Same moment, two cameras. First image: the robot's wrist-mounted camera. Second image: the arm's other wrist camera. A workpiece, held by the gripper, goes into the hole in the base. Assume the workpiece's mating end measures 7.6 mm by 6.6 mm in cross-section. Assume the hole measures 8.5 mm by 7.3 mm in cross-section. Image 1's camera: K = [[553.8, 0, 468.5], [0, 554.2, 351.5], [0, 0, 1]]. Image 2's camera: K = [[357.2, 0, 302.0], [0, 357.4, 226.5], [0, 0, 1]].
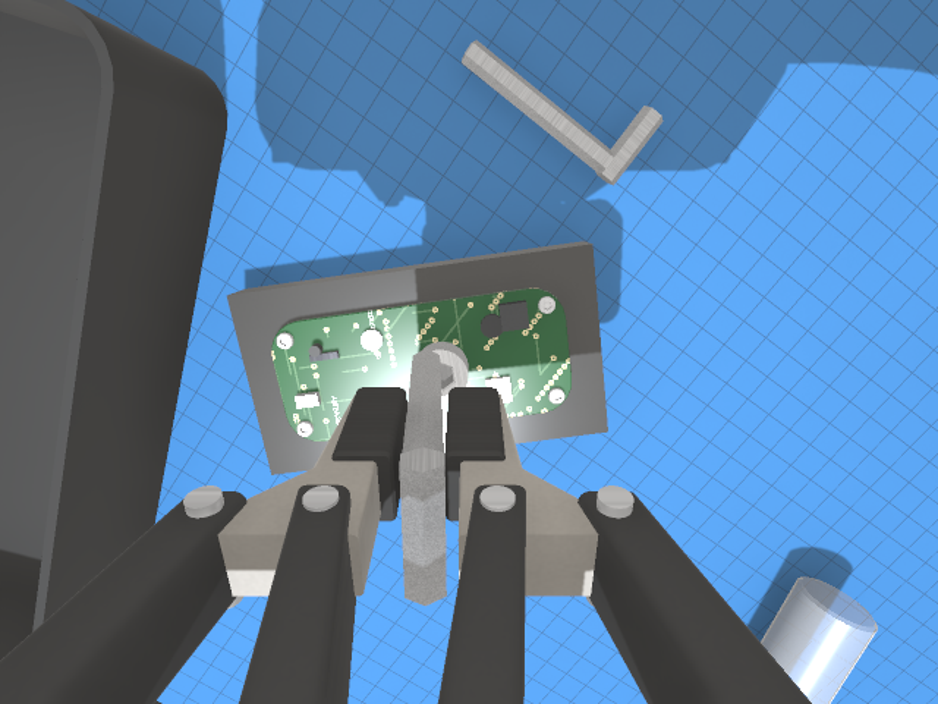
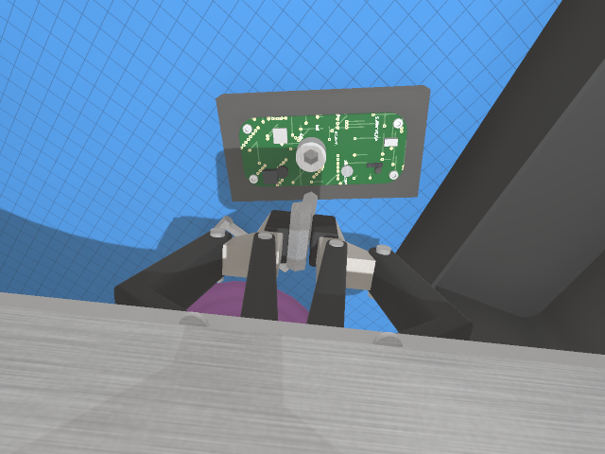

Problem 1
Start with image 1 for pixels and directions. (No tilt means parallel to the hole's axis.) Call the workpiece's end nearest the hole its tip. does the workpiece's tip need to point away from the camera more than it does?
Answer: yes
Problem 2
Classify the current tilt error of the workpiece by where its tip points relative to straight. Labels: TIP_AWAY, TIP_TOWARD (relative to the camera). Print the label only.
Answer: TIP_TOWARD
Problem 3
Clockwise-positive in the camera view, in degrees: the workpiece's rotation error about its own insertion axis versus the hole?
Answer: 8.0°
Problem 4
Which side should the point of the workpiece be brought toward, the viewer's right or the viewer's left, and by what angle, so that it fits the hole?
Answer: The viewer's right, 4.5°
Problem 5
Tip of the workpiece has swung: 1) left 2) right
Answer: 1
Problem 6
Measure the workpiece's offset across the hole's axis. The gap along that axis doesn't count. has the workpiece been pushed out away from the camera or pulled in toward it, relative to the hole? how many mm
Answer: pulled in toward the camera, 11 mm
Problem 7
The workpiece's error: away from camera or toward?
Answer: Toward the camera.
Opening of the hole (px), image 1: (440, 376)
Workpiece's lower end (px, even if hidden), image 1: (426, 362)
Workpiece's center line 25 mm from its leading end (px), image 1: (425, 402)
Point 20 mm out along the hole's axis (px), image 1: (436, 399)
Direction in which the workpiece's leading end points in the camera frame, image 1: [-0.06, -0.30, 0.95]
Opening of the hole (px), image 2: (310, 157)
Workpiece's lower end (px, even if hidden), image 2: (310, 198)
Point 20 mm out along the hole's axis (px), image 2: (309, 170)
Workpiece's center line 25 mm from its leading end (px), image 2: (305, 219)
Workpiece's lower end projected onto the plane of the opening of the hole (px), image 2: (312, 178)
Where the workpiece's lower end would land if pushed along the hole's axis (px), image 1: (433, 338)
